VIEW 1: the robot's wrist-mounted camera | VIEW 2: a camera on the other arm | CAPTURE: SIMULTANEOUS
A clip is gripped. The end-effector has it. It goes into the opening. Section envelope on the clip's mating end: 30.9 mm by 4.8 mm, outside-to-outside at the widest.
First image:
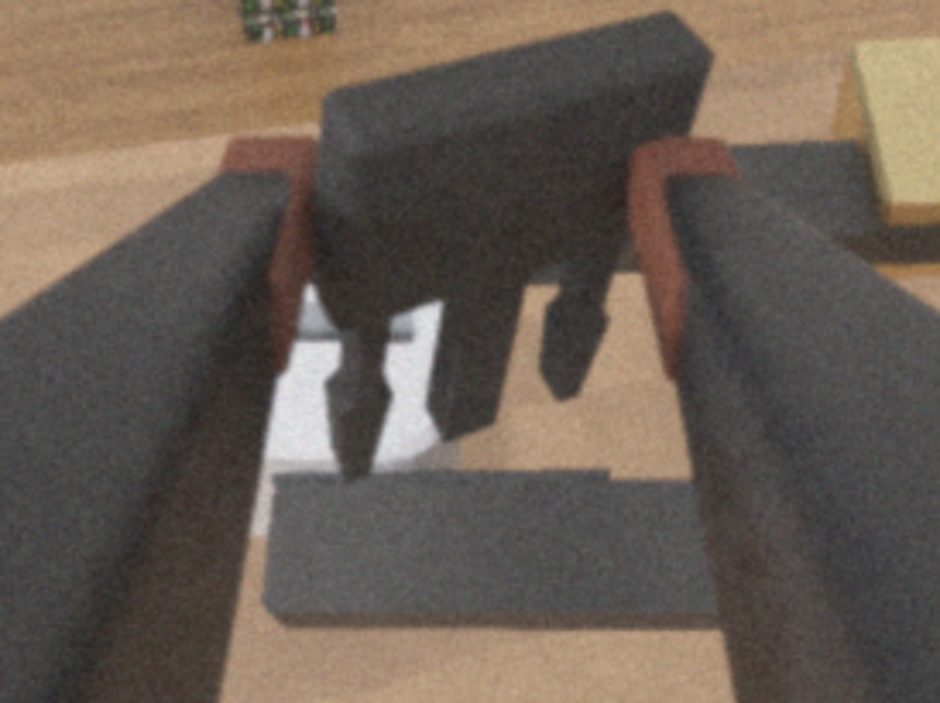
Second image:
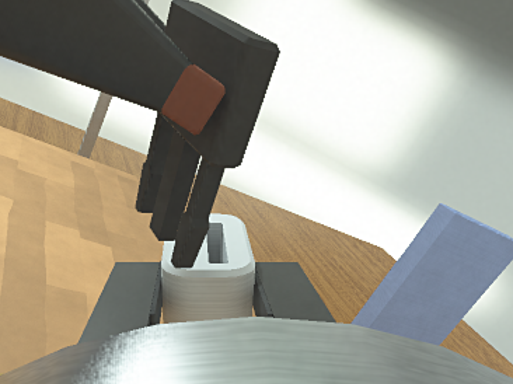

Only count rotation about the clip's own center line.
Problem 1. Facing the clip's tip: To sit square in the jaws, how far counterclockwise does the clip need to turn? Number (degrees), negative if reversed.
27
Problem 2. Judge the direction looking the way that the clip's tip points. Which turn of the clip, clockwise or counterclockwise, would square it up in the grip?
Clockwise
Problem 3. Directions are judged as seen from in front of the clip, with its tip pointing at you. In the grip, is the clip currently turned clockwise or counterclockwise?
Clockwise
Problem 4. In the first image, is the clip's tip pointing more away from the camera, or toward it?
Away
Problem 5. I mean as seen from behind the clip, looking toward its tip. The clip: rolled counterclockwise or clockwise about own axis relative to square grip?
Counterclockwise
